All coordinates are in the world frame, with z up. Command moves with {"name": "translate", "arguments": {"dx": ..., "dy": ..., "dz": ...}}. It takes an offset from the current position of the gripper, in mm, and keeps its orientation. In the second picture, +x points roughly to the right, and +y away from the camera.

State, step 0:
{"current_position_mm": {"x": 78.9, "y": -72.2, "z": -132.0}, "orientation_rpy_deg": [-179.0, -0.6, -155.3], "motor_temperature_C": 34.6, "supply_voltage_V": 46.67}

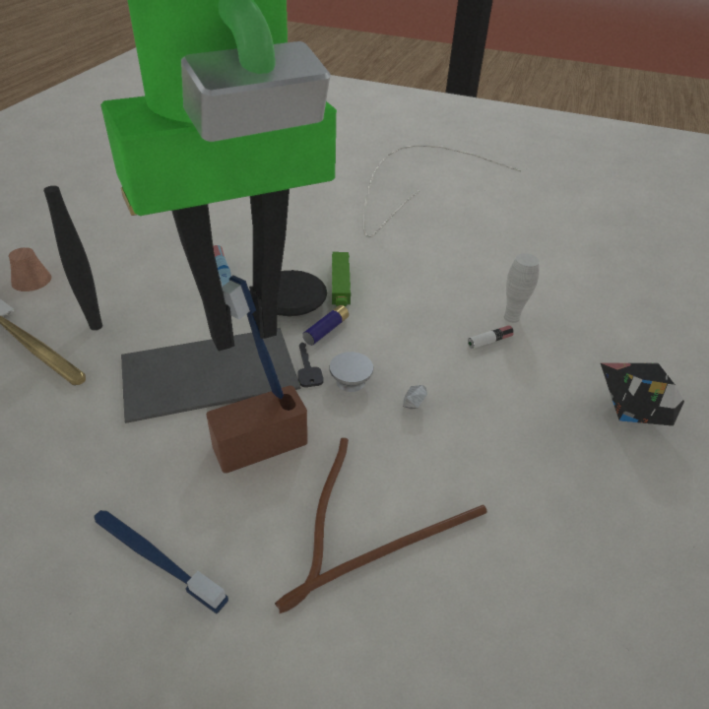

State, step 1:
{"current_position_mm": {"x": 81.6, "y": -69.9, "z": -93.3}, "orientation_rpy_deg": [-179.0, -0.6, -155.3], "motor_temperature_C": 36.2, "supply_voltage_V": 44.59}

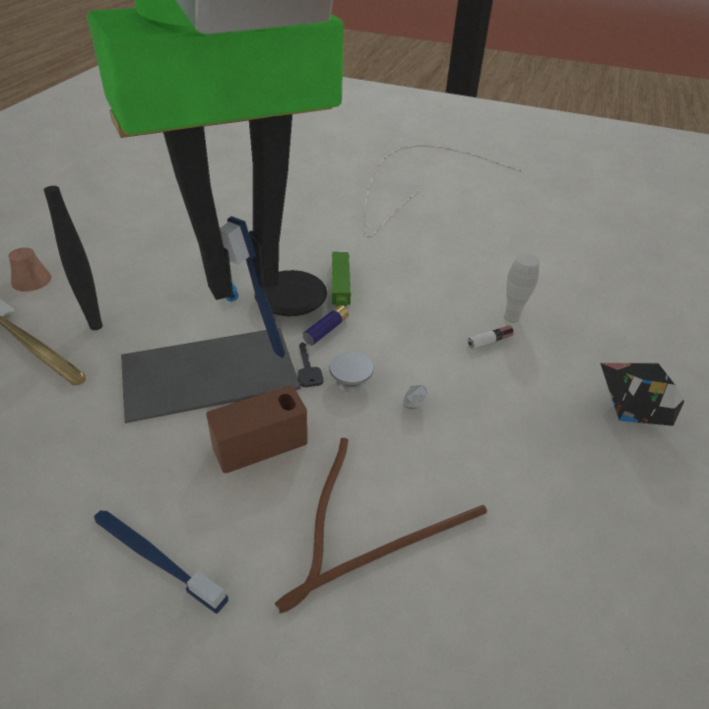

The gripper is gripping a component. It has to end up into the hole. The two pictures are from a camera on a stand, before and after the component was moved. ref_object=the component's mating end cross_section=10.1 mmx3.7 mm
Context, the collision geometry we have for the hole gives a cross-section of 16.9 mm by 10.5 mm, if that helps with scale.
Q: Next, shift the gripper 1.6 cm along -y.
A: {"name": "translate", "arguments": {"dx": 0.0, "dy": -16.0, "dz": 0.0}}
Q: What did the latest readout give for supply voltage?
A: 44.59 V
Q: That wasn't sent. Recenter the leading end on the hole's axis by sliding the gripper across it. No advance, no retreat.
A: {"name": "translate", "arguments": {"dx": 3.2, "dy": -6.4, "dz": 0.0}}
